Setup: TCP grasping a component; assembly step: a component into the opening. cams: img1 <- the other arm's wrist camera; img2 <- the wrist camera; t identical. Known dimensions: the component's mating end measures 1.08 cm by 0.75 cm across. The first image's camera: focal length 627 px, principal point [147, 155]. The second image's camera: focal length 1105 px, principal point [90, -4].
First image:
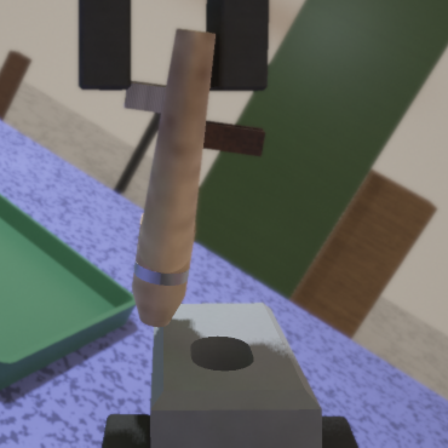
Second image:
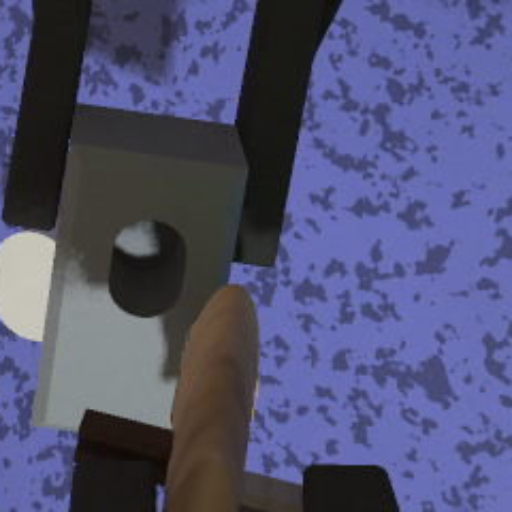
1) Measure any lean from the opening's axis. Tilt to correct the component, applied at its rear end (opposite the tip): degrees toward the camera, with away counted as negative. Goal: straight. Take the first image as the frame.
-7°
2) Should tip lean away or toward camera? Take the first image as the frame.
toward
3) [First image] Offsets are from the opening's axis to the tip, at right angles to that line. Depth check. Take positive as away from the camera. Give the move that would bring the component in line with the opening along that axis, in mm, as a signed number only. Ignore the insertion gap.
-6
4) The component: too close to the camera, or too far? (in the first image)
Too far
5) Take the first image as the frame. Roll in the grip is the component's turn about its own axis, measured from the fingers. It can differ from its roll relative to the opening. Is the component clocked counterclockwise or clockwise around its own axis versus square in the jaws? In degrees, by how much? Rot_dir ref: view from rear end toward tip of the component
11° clockwise
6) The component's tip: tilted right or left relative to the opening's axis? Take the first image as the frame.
left
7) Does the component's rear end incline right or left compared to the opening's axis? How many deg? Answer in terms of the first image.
9° right
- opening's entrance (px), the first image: [221, 352]
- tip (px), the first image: [154, 316]
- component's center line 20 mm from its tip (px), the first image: [174, 180]
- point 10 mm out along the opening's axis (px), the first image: [220, 277]
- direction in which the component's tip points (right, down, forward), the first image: [-0.13, 0.97, 0.21]
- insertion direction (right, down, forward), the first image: [0.02, 1.00, 0.09]
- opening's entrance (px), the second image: [147, 269]
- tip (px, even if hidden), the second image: [221, 346]
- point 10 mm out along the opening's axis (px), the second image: [149, 314]
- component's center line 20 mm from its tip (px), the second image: [210, 430]
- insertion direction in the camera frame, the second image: [0.03, -0.20, 0.98]
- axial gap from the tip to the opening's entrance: 3 mm
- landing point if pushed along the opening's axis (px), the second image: [218, 334]
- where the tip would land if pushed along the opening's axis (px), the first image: [155, 335]
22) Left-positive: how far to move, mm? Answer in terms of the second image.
7 mm
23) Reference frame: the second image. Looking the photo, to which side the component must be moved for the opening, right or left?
Left
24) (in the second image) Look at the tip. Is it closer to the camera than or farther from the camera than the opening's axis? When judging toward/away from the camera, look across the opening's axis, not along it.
farther
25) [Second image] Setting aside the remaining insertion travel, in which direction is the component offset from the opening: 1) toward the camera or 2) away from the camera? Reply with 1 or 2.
2
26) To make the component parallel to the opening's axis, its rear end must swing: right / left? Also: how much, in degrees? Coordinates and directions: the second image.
7° right
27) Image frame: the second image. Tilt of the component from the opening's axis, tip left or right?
right
